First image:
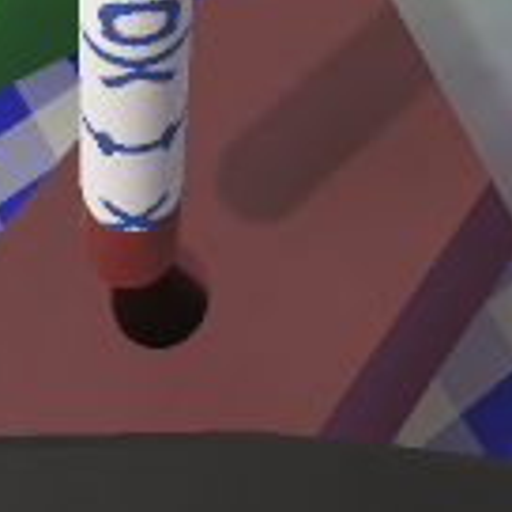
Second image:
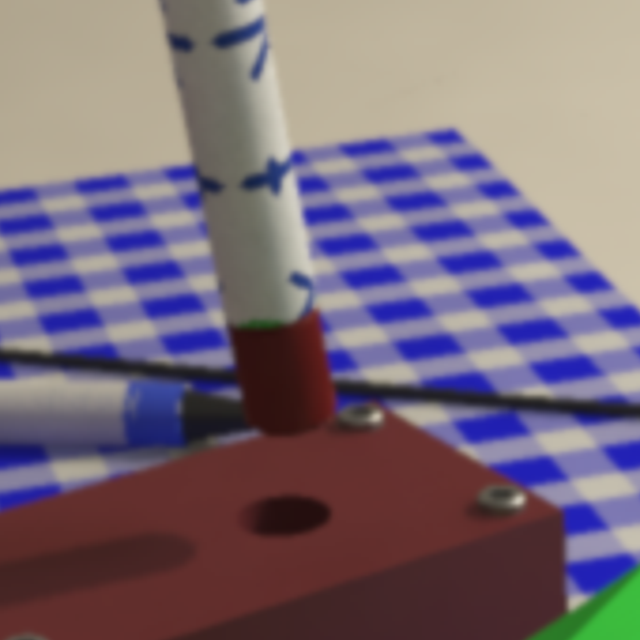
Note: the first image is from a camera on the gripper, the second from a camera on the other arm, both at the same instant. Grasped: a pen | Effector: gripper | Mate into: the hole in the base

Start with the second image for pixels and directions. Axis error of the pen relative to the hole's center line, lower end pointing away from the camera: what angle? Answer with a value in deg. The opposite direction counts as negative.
+2

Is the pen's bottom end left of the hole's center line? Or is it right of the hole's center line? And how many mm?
1.9 mm right

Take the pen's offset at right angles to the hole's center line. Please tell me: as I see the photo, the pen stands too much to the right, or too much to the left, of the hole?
Too much to the right

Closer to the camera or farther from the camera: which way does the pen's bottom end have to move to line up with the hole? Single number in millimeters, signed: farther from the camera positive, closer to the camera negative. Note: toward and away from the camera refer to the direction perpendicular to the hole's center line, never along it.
+2.0

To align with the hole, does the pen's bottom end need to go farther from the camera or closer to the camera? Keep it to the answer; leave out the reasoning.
farther

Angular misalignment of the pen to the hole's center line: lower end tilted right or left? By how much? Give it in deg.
6° right

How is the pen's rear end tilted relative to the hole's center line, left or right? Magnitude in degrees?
6° left
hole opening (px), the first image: (160, 294)
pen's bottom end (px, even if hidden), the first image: (130, 241)
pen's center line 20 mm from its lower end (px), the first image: (132, 154)
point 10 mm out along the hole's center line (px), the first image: (154, 262)
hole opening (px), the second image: (283, 515)
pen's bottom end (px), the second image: (292, 419)
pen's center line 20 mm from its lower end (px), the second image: (262, 264)
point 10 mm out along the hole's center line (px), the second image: (277, 440)
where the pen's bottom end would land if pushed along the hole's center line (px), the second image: (300, 521)
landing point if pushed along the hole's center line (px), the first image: (139, 284)

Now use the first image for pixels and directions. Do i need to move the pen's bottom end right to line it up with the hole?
yes
